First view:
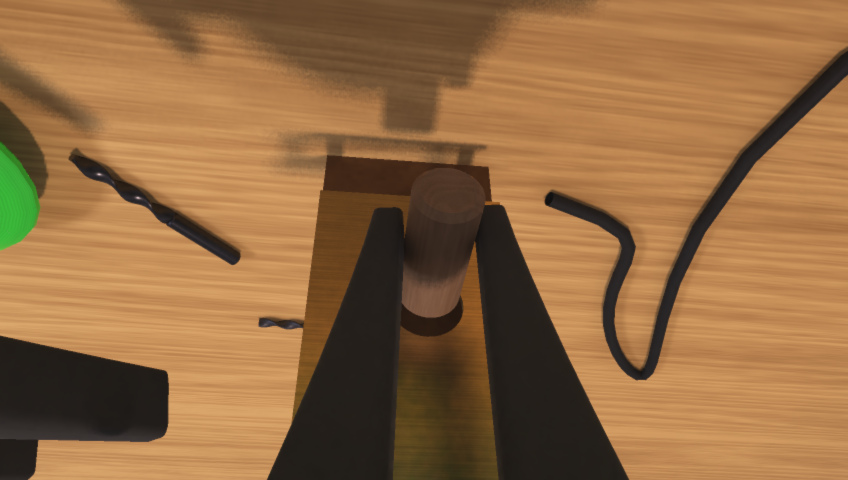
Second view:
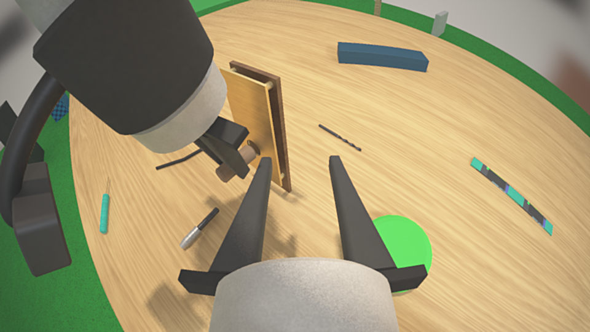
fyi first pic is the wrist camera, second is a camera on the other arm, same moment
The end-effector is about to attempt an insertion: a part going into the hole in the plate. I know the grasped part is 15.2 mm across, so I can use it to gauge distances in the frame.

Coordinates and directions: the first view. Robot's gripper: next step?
Shift the part 1.1 mm toward the viewer. Then push it straight in.
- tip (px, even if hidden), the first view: [428, 294]
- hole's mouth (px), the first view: [427, 304]
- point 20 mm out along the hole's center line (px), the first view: [436, 256]
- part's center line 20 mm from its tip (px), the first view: [438, 244]
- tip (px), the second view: [251, 150]
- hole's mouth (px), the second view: [253, 147]
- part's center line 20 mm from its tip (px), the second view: [235, 164]
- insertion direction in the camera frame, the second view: [0.65, -0.62, 0.44]
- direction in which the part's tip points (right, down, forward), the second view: [0.65, -0.62, 0.45]
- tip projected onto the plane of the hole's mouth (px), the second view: [253, 148]
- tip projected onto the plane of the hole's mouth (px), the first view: [426, 300]
